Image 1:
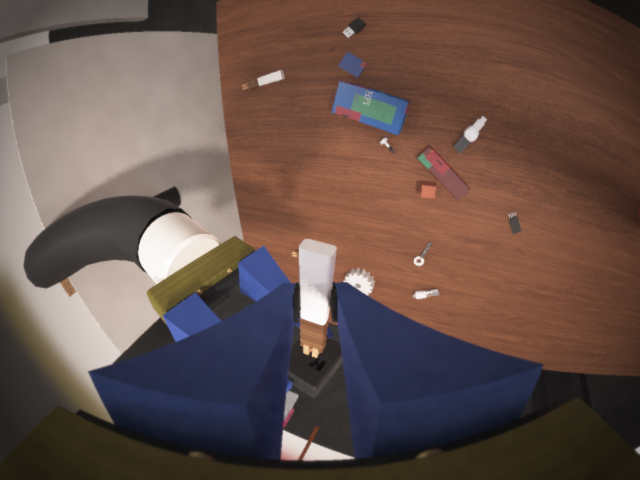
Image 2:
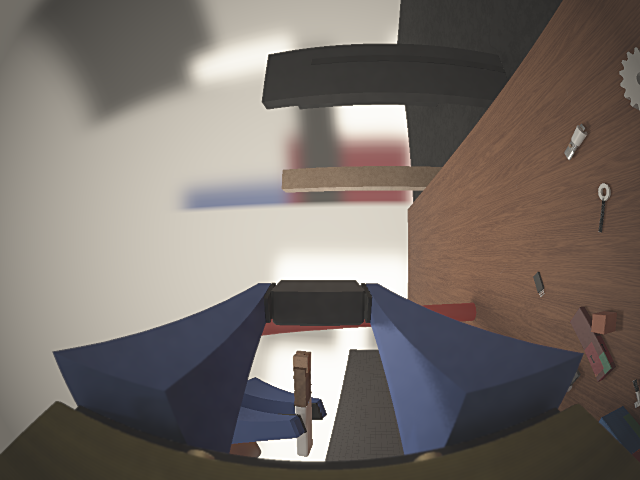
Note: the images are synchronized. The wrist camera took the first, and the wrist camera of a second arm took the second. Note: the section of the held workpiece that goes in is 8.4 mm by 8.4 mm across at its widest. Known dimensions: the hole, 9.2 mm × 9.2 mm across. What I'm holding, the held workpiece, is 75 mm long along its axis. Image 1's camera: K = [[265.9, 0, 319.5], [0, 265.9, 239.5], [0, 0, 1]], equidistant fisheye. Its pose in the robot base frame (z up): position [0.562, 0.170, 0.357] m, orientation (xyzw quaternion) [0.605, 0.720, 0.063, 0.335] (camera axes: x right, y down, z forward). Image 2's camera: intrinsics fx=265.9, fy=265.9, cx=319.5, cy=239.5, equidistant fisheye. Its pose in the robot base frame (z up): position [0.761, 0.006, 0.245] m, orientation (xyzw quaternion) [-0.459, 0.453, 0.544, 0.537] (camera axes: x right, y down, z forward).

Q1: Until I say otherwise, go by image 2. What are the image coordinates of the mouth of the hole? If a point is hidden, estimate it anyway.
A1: (312, 312)
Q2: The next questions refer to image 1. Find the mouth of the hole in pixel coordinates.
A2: (317, 363)
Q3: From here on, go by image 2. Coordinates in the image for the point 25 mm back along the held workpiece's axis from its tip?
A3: (303, 391)
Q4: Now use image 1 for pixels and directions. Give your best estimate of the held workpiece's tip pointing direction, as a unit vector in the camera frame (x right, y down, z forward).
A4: [-0.04, 0.83, 0.56]
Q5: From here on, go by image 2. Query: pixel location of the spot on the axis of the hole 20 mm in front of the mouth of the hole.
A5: (312, 347)
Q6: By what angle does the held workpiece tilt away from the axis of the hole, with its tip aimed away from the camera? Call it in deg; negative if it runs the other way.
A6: 0
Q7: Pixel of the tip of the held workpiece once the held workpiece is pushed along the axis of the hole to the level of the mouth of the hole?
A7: (301, 312)
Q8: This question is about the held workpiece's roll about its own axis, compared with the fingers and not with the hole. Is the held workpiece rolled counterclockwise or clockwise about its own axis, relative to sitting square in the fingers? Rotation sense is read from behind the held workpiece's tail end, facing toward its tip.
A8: Clockwise
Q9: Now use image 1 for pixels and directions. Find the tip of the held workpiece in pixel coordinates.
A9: (312, 350)
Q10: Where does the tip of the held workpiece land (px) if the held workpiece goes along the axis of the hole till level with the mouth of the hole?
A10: (312, 369)
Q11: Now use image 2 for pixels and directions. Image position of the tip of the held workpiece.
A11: (302, 353)
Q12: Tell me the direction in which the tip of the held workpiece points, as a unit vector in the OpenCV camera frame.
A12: [0.00, -1.00, -0.01]
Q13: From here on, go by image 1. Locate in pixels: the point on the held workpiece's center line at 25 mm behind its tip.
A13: (314, 325)
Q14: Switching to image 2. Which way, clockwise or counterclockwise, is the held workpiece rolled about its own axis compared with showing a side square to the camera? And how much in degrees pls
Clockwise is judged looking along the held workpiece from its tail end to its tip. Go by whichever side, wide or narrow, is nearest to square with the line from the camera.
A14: Hard to tell from this view: probably between 0° and 30° counterclockwise. A closer look or another angle would help.
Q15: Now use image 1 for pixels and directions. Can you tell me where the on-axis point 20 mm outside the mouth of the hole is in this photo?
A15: (318, 347)
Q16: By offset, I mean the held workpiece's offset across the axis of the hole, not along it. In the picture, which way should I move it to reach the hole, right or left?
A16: right
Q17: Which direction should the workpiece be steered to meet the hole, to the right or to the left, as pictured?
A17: It should be steered to the right.
